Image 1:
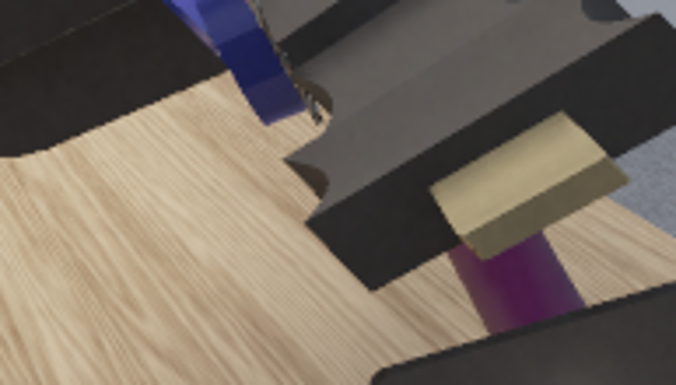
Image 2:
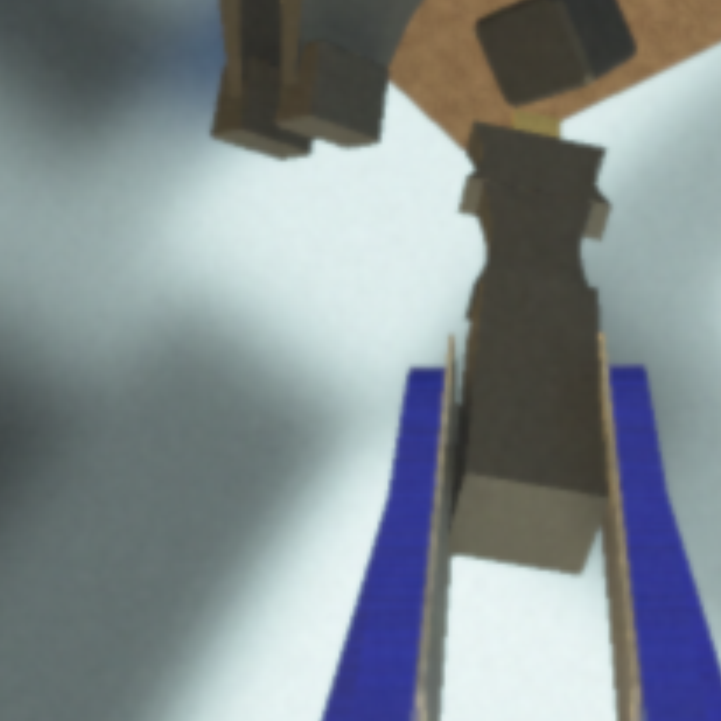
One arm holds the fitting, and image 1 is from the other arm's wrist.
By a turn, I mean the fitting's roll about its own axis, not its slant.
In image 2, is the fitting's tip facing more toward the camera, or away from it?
Away
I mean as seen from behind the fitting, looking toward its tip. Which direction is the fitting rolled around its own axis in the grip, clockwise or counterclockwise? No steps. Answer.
Clockwise
